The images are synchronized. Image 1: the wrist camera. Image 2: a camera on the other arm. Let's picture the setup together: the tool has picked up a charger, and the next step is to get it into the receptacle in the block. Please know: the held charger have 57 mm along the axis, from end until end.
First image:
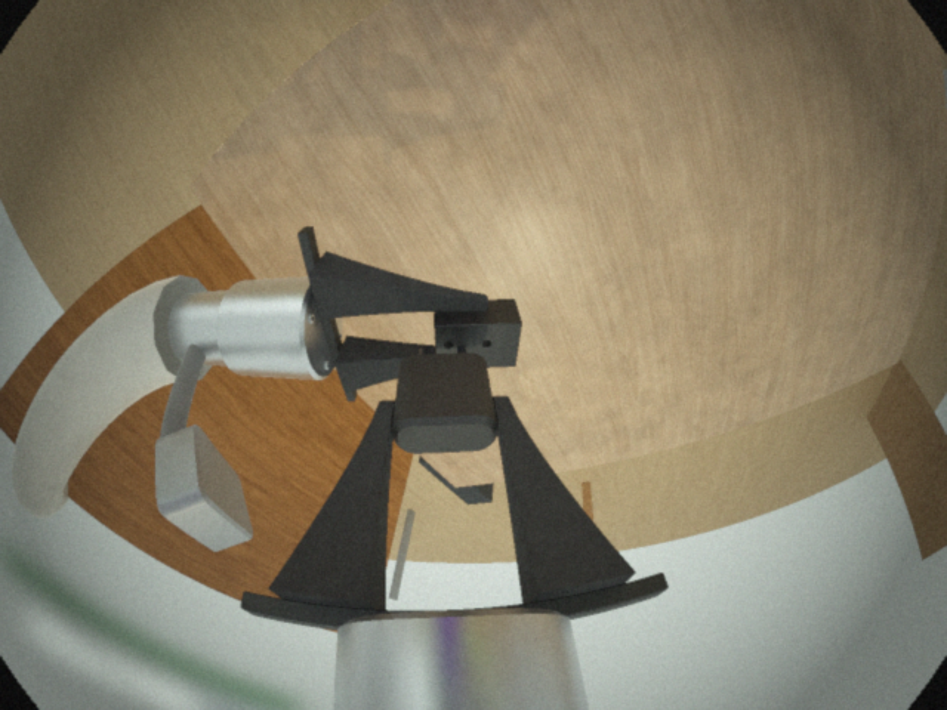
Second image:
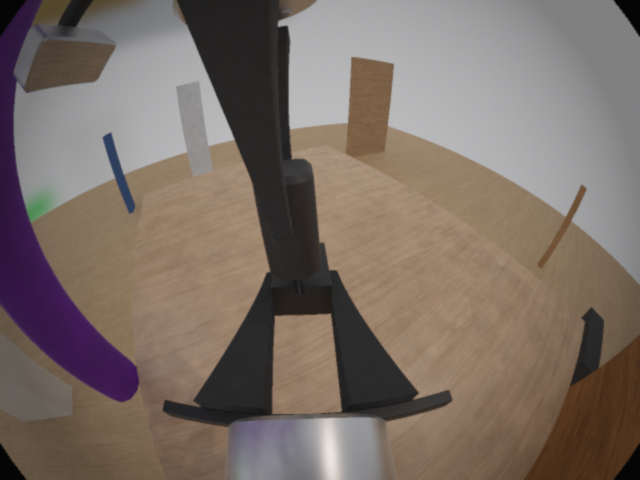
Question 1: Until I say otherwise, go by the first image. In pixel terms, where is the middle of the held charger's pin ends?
[442, 349]

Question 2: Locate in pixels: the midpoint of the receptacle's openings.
[467, 344]

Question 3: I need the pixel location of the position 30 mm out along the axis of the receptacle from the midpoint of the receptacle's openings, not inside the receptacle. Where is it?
[472, 389]

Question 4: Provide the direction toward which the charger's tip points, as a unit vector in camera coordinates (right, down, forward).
[-0.08, -0.62, 0.78]

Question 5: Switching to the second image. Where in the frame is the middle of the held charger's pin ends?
[300, 280]

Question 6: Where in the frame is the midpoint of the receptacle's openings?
[296, 266]

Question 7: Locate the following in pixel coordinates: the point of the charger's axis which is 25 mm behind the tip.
[293, 237]

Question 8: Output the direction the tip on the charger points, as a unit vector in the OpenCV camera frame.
[0.07, 0.87, 0.49]

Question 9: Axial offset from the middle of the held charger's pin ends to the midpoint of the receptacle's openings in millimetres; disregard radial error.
0.3 mm

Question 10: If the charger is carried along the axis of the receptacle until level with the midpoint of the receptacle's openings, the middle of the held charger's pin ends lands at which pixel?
[300, 281]

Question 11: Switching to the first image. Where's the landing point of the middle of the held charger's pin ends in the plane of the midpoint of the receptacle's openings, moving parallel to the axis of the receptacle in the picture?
[442, 348]

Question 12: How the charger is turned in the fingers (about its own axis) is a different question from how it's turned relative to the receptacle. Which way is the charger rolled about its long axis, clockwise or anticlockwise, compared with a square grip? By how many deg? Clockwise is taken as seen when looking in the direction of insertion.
0 degrees

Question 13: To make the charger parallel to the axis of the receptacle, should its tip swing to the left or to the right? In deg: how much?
0 degrees

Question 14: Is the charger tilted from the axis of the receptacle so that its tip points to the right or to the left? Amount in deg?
0 degrees

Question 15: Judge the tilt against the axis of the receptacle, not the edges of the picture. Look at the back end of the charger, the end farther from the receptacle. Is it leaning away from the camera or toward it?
Toward it

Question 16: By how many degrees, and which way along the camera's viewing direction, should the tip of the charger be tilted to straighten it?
5° toward the camera

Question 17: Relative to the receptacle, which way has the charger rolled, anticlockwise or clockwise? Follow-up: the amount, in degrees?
0 degrees

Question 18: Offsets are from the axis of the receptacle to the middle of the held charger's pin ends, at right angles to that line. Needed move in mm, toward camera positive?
1.5 mm

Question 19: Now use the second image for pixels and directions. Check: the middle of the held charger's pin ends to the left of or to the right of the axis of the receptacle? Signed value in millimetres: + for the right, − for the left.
1.5

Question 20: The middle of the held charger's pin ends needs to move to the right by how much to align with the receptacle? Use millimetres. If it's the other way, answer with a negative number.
-1.5
